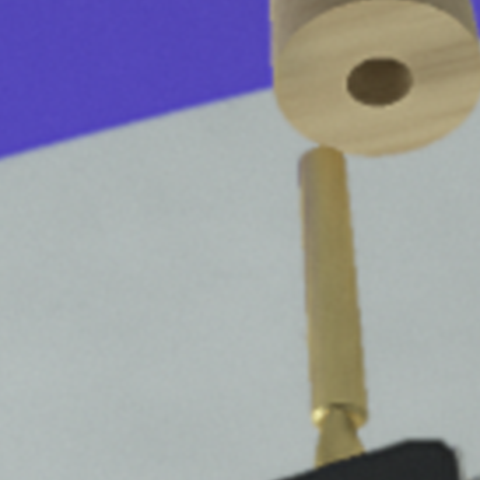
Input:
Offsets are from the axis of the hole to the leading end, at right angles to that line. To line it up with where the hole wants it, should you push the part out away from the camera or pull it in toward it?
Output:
Pull in
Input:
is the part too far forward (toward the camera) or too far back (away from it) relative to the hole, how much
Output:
too far back, 2.2 mm
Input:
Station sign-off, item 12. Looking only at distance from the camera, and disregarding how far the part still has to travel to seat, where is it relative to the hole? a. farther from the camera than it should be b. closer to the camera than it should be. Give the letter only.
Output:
a
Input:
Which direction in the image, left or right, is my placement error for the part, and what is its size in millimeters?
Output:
Left, 4.9 mm
